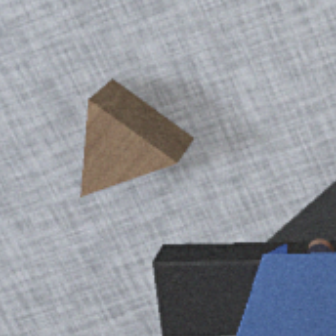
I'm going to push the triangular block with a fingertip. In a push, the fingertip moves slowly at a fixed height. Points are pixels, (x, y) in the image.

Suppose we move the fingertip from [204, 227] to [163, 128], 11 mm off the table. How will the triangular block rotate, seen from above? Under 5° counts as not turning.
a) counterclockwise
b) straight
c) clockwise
a
